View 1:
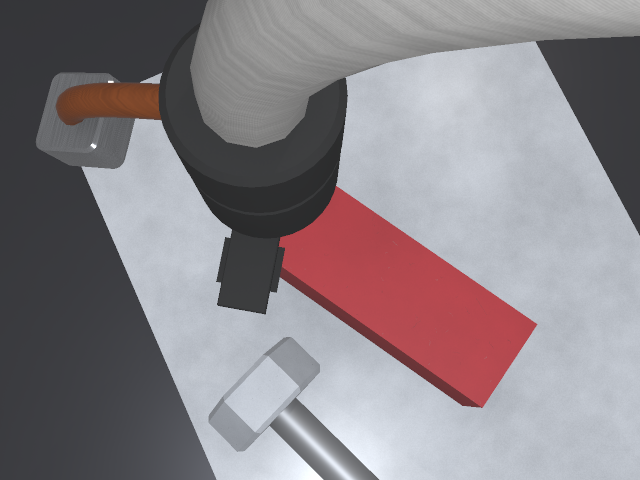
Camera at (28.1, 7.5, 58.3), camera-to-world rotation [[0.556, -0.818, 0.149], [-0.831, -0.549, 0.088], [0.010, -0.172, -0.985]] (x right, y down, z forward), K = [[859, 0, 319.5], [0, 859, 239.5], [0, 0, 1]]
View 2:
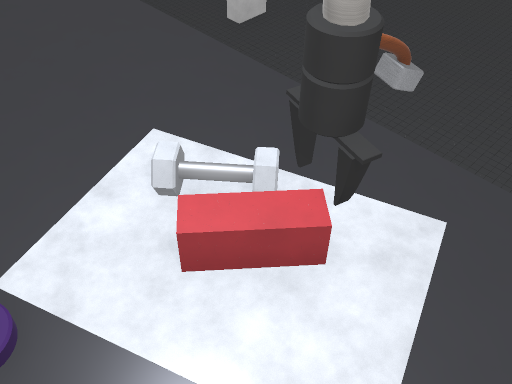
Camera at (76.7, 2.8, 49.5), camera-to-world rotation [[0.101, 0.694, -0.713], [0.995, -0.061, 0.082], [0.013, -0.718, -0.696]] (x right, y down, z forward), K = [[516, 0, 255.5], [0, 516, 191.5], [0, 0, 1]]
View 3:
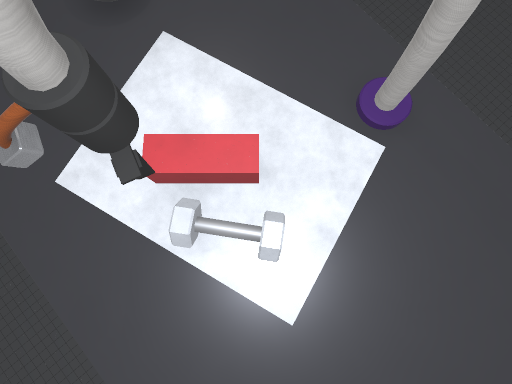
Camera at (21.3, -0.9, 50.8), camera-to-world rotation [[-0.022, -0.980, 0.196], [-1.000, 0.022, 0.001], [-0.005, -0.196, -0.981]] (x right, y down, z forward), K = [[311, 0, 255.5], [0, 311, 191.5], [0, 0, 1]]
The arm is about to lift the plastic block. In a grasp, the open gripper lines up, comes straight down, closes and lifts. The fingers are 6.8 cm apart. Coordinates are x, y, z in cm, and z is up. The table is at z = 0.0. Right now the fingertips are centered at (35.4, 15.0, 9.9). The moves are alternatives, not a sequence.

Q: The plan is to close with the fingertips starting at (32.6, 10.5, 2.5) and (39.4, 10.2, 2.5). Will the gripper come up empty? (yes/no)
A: no

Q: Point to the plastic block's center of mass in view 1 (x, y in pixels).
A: (385, 289)

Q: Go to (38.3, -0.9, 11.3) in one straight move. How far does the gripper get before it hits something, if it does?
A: All the way

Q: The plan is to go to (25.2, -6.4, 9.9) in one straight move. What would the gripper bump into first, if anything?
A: Nothing
